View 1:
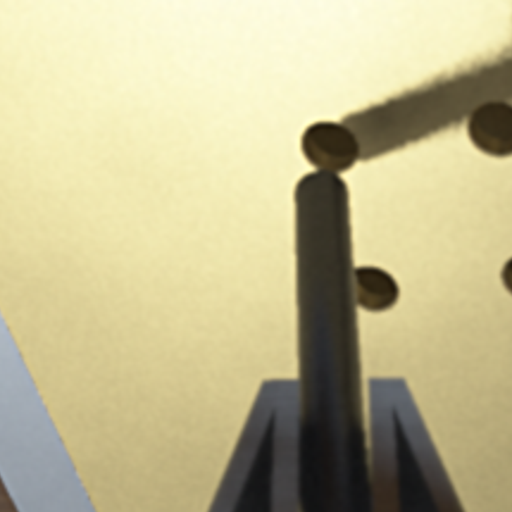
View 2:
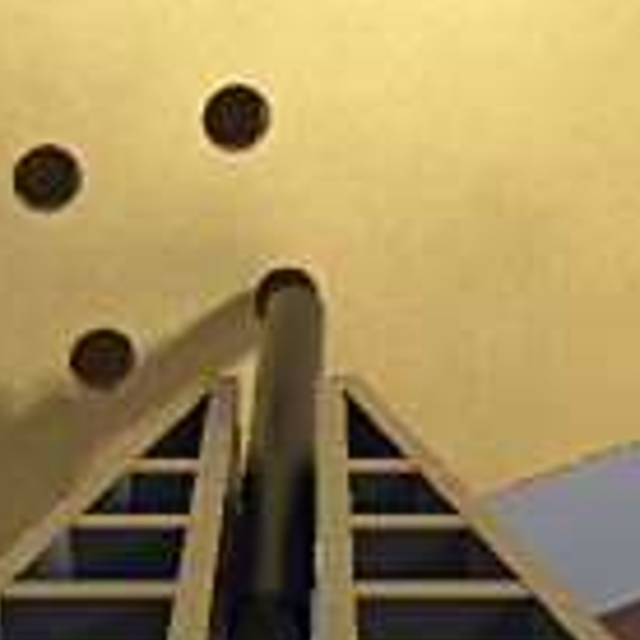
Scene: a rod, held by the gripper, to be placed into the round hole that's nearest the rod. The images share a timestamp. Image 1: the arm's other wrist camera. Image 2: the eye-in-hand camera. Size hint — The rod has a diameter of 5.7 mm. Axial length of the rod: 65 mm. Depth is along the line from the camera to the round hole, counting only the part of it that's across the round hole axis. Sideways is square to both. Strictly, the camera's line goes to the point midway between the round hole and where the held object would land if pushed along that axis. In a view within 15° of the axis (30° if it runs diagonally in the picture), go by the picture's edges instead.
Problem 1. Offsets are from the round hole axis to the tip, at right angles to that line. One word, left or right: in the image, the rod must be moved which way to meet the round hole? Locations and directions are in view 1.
left
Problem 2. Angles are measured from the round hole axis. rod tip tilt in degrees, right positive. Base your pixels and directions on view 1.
-14
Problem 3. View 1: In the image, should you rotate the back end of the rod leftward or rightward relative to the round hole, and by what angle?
Leftward, 14°
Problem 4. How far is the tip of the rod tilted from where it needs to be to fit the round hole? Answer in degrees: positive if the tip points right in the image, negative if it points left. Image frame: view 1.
-14°
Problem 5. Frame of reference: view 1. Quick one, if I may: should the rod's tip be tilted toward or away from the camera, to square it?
Toward
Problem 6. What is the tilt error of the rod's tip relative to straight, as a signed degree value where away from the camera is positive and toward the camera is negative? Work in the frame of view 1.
+7°
